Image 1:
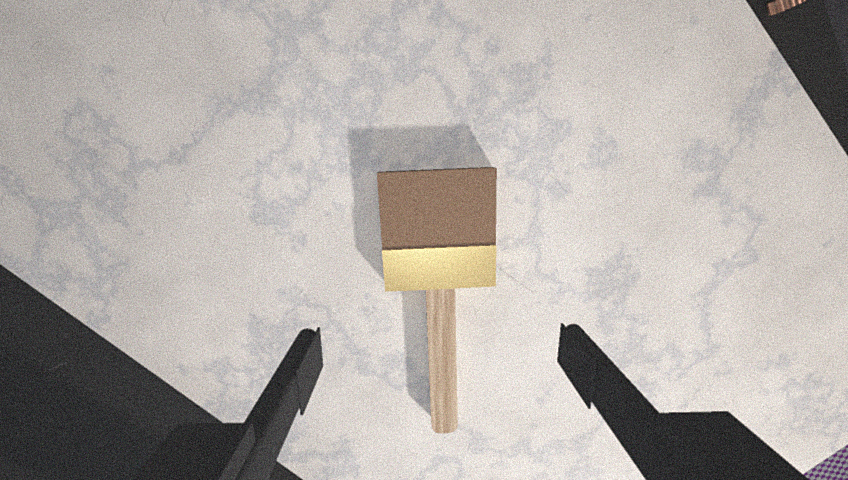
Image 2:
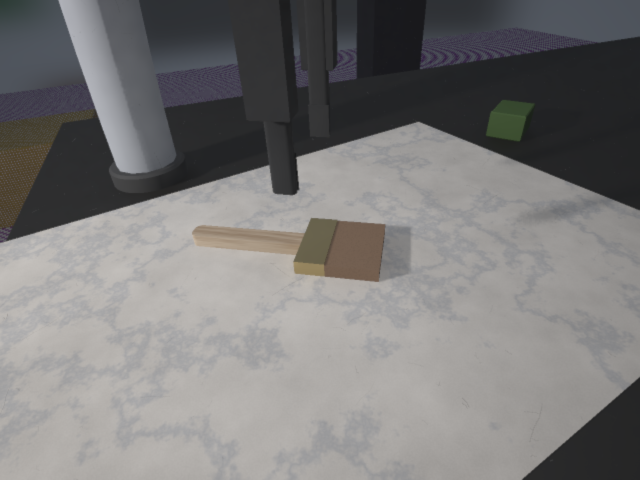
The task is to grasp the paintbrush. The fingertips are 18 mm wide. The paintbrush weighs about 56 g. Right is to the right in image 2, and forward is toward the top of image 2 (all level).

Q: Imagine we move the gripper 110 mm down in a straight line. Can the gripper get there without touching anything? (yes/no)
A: no
